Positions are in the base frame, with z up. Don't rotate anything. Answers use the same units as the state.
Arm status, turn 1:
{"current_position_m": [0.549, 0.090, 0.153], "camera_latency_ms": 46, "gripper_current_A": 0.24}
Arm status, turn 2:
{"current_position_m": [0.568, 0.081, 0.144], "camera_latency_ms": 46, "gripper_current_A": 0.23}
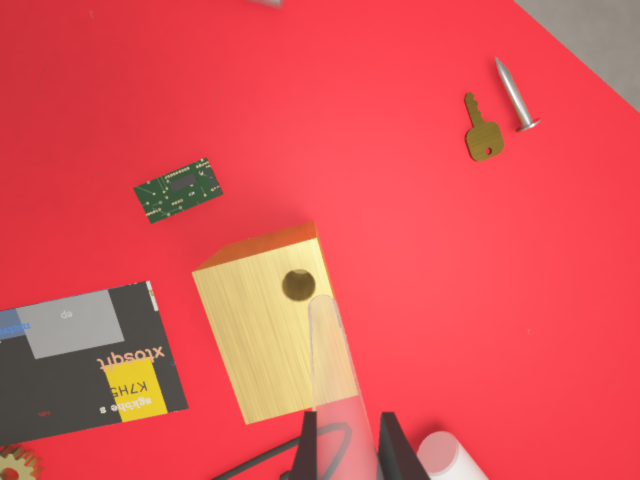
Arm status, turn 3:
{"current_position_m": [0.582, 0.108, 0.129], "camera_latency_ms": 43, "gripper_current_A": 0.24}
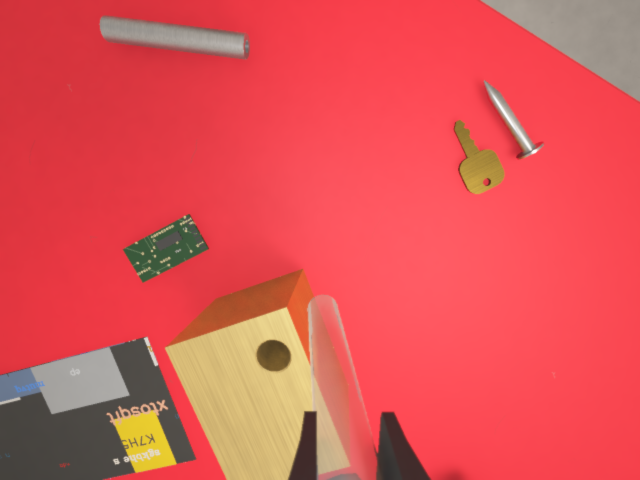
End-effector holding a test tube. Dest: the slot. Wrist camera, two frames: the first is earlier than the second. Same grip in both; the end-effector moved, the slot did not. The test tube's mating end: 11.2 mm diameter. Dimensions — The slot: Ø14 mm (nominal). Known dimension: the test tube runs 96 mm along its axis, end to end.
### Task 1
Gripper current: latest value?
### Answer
0.24 A
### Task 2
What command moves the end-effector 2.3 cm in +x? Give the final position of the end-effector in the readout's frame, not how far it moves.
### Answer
[0.605, 0.108, 0.129]
